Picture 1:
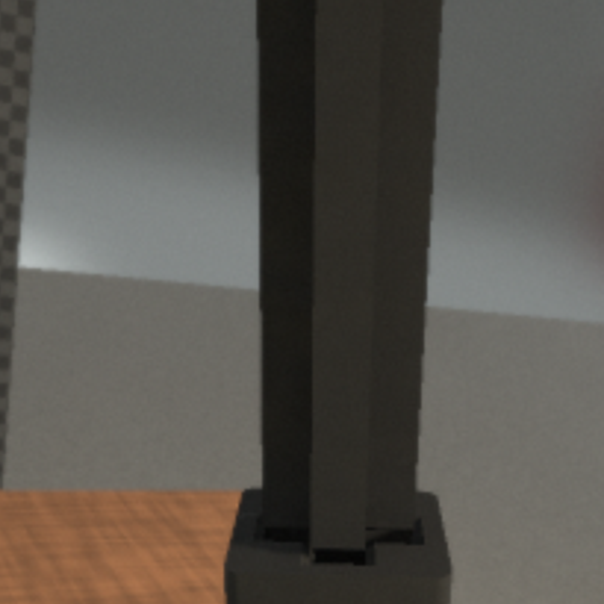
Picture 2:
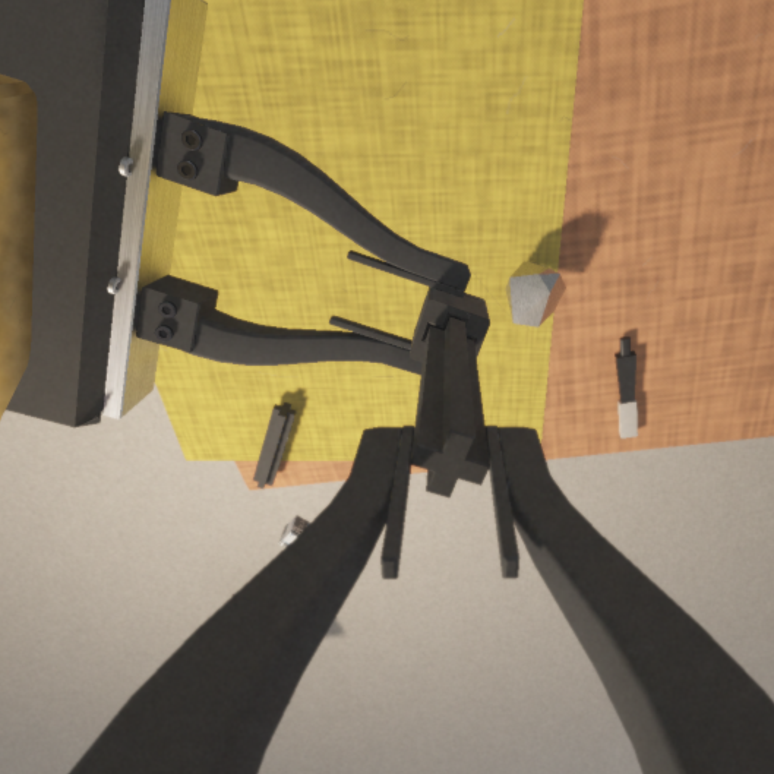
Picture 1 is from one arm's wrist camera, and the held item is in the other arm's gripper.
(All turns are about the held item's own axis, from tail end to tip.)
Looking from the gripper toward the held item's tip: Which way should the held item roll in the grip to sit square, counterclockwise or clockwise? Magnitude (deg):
counterclockwise, 19°

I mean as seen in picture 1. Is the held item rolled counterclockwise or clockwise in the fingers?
clockwise

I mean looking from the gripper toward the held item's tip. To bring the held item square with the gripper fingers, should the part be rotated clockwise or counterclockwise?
counterclockwise
